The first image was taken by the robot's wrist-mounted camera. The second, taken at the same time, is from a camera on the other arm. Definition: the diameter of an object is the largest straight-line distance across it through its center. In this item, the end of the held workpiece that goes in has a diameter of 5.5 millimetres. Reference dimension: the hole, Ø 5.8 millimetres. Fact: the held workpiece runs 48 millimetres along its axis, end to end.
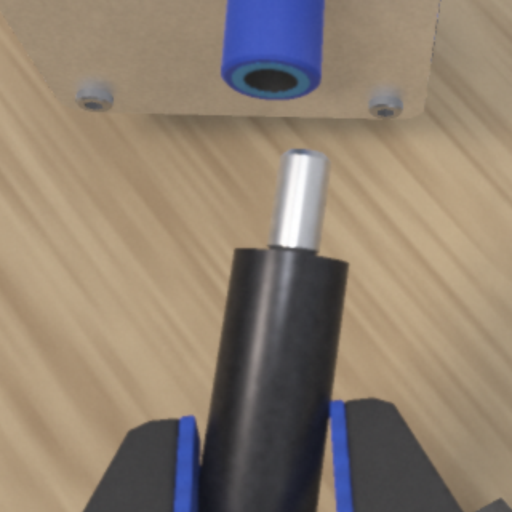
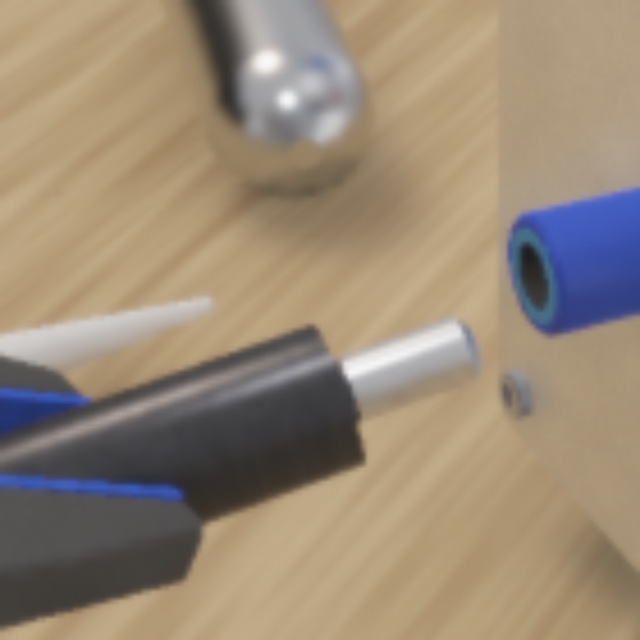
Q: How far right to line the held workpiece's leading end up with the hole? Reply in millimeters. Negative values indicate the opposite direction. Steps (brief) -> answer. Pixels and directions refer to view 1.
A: Leading end at [307, 152], hole at [271, 80]
Gap along the axis ≈ 7.1 mm
Pushed straight in, it lands at [310, 91]
Its miss has a component of 39.6 px right
Scale that way ≈ 9.42 px/mm
Offset = 39.6 / 9.42 = 4.2 mm
Answer: -4.2
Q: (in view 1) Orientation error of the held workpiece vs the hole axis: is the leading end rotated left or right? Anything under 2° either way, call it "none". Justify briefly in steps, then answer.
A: Leading end at [307, 152]
30 mm back along its center line: [264, 448]
If it were straight, that would be at [292, 449]
The difference has a component of 27.0 px left
At about 10.49 px/mm, that's 27.0 / 10.49 = 2.6 mm
Its back end leans asin(2.6 / 30) = 5° that way, so its leading end points right
Answer: right
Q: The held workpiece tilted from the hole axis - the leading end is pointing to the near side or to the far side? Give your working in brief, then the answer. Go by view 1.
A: If it were straight, the held workpiece would be seen about 68° from end-on
It's seen about 80° from end-on
Its back end leans 80 - 68 = 12° to the far side, so its leading end points to the near side
Answer: near side
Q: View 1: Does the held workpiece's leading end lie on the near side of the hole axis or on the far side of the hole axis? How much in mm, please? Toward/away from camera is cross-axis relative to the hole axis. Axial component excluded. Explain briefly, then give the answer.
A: View 1: leading end at [307, 152], hole at [271, 80]
View 2: leading end at [473, 345], hole at [533, 276]
Let g be the gap along the axis, d the offset away from view 1's camera, and s the offset to the right in view 1
s ≈ 4.2 mm
In view 1 it looks 7.3 mm out along the axis: 0.9 g + 0.44 d - 0.01 s = 7.3
In view 2 it looks 4.3 mm across the axis (down is positive): 0.79 d + 0.62 s = 4.3
Solving: g = 7.1 mm, d = 2.1 mm
Answer: 2.1 mm to the far side
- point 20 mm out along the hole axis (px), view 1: [258, 263]
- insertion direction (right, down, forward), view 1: [0.00, -0.92, 0.40]
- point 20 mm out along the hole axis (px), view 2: [296, 333]
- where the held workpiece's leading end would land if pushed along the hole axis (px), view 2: [555, 324]
